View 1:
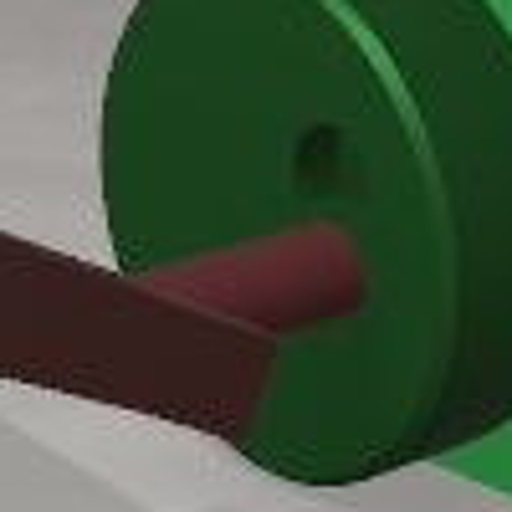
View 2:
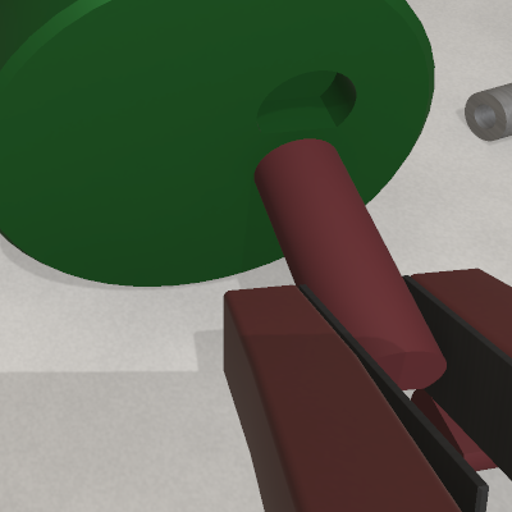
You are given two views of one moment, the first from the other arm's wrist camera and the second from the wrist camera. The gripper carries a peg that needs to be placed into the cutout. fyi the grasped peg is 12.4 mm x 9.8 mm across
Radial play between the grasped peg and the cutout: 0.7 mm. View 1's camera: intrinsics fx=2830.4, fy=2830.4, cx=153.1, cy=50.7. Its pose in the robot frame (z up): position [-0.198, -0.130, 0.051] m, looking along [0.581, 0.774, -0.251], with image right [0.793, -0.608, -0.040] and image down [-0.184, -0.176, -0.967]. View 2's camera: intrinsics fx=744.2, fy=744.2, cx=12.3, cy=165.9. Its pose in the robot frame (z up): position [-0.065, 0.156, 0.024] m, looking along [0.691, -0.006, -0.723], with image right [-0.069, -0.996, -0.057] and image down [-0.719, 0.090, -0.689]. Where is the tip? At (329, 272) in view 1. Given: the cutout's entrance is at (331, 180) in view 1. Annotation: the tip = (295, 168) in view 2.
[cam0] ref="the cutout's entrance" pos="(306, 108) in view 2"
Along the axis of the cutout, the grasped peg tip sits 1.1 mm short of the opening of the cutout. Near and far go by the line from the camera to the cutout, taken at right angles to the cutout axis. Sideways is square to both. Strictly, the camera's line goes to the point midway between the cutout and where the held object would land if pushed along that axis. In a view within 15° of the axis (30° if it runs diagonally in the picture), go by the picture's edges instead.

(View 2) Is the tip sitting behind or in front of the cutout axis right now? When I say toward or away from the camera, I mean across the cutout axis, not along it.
Behind
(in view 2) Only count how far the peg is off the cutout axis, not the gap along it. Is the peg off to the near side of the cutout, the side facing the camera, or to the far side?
far
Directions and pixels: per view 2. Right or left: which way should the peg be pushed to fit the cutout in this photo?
It should be pushed to the right.
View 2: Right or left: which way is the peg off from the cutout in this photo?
It's off to the left.
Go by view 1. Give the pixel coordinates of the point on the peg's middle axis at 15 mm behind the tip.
(231, 302)
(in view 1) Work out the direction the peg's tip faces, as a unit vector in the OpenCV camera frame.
[0.79, -0.19, 0.58]
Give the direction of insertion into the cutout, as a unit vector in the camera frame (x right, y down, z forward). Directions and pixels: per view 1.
[0.79, -0.18, 0.58]
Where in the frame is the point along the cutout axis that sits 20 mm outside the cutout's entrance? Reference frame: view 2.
(362, 218)
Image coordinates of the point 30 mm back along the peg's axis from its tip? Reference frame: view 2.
(376, 345)
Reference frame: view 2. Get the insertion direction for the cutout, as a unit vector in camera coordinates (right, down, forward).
[-0.07, -0.72, 0.69]
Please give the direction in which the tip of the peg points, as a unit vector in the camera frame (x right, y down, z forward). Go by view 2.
[-0.07, -0.72, 0.69]
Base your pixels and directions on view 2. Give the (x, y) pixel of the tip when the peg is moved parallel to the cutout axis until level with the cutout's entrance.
(293, 163)
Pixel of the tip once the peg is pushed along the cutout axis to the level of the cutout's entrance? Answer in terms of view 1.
(337, 269)
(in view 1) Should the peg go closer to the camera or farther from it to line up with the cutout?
Closer
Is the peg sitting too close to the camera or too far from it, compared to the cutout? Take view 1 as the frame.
Too far
